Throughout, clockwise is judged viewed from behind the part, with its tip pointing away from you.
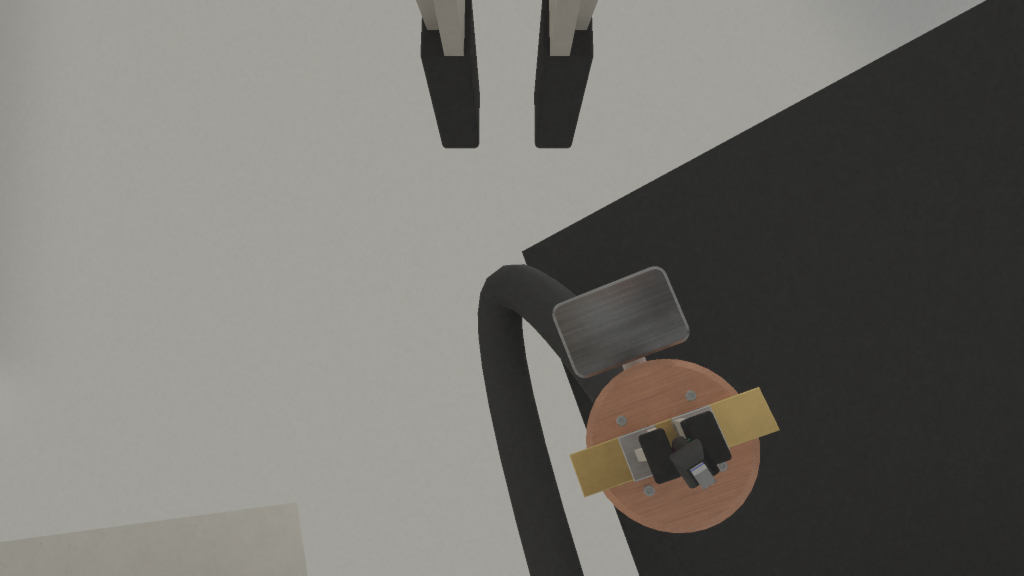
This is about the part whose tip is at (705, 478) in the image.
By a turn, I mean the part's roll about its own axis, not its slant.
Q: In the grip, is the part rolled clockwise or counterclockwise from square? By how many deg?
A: Clockwise, 12°
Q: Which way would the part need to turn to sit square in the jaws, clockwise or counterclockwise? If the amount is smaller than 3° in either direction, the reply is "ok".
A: Counterclockwise
